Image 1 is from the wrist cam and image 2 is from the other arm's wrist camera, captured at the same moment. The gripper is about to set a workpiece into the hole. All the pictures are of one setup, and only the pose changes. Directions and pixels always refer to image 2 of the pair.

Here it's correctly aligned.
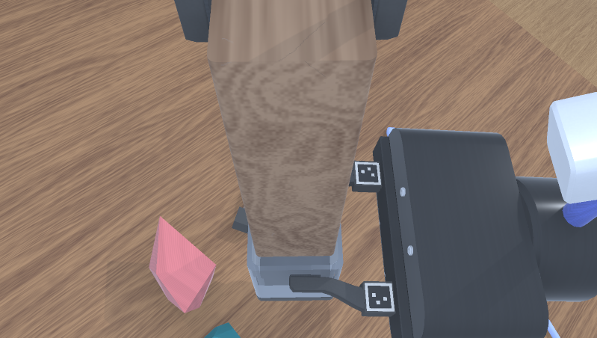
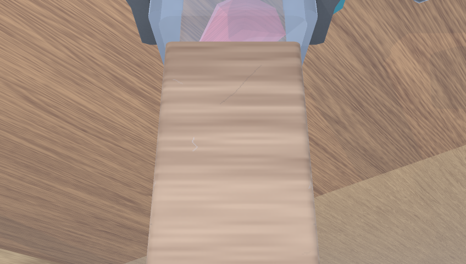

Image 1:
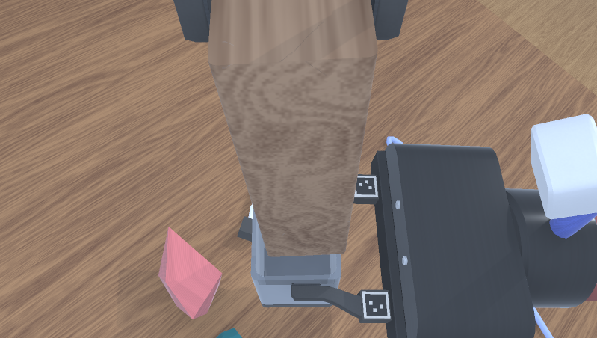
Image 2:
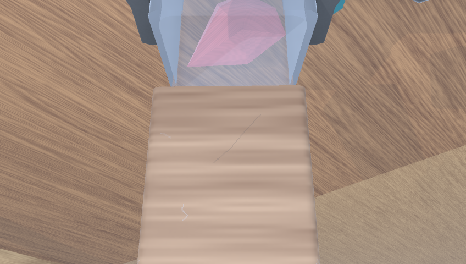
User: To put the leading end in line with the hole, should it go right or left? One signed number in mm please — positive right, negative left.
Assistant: 0.8

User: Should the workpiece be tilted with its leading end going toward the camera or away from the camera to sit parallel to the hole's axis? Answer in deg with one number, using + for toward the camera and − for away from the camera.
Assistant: -1

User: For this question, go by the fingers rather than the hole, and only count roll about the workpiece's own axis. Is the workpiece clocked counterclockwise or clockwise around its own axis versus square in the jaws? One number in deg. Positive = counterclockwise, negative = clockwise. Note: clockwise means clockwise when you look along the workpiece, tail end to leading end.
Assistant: 1
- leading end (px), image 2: (230, 117)
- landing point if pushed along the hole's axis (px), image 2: (230, 51)

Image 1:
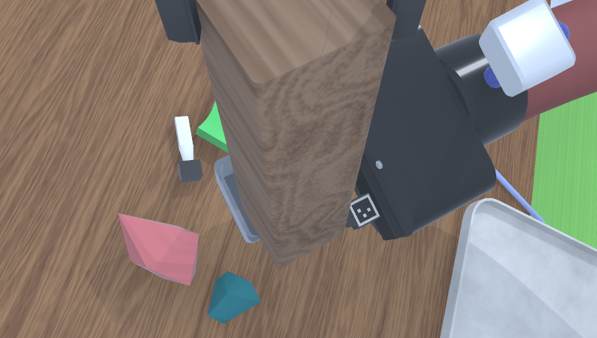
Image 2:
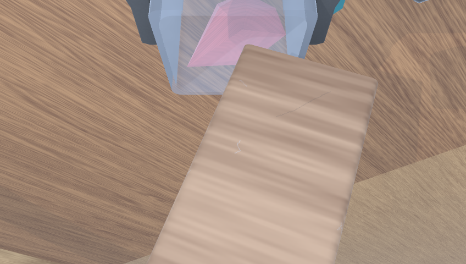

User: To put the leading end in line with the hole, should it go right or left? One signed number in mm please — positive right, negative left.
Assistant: -22.9

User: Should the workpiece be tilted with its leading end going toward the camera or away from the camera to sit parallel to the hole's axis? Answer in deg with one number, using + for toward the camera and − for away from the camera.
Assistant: 4

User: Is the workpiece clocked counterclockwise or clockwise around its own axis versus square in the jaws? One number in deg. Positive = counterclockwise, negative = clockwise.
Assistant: 30
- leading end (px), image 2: (300, 96)
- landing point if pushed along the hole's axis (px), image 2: (297, 60)

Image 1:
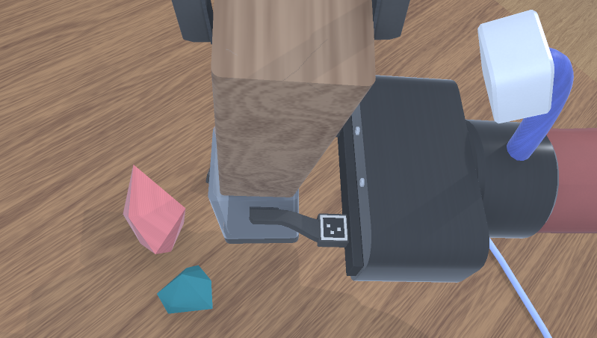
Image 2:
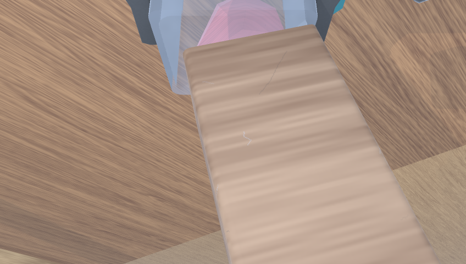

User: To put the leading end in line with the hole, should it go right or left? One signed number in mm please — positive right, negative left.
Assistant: -5.6

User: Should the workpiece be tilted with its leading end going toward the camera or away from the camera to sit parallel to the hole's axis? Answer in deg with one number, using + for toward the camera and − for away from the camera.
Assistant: 8

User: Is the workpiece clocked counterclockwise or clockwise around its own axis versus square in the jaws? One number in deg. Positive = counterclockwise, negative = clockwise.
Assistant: -1
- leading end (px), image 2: (249, 80)
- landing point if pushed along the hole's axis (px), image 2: (248, 55)

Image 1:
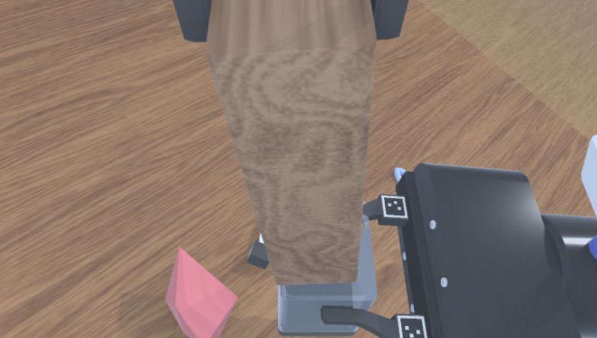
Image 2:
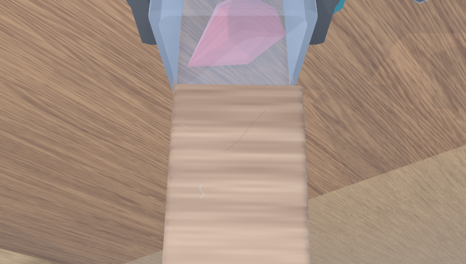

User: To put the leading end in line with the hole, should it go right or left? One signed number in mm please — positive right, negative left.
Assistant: -1.7

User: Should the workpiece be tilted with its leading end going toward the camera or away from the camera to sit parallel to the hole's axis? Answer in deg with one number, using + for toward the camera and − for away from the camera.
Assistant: -7

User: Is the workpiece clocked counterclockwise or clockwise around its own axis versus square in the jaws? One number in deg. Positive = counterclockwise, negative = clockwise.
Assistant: 0
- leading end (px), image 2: (237, 106)
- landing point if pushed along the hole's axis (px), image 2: (237, 72)

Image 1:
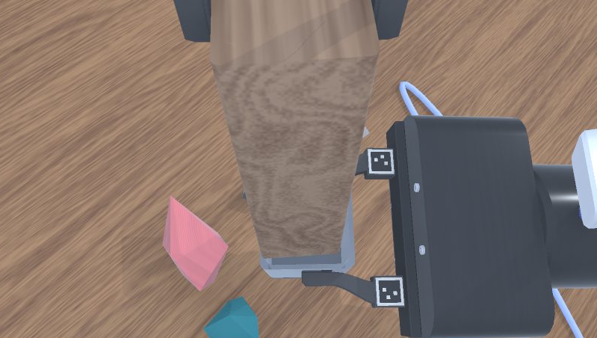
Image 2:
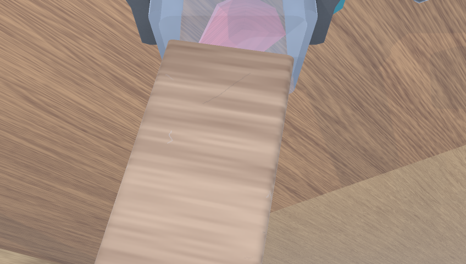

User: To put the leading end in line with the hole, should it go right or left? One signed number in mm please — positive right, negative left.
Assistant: 0.1

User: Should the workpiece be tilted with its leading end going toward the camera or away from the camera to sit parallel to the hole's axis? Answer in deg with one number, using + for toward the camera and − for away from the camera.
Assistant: 0

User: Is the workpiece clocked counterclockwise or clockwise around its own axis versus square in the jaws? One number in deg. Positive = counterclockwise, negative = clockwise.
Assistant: 3
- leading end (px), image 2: (232, 81)
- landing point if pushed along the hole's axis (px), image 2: (232, 67)
